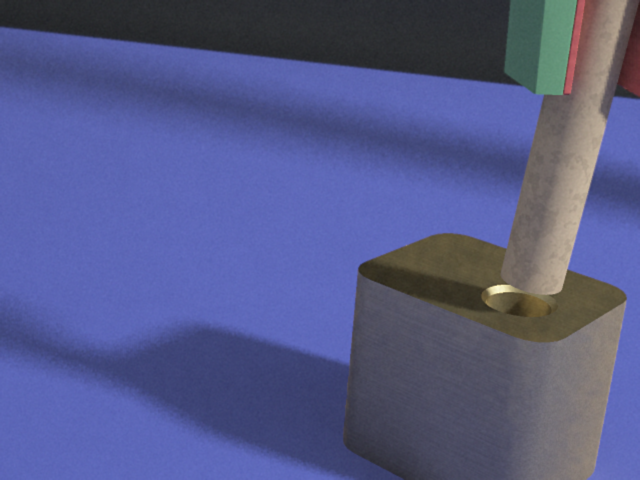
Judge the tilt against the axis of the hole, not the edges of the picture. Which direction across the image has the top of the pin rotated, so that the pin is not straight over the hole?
Right
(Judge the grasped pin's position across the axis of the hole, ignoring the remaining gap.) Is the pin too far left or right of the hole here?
right
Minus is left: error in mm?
1.8 mm
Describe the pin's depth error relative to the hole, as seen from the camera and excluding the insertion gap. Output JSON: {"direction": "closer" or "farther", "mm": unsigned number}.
{"direction": "closer", "mm": 4.8}
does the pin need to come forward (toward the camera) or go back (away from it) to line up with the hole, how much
back, 4.8 mm
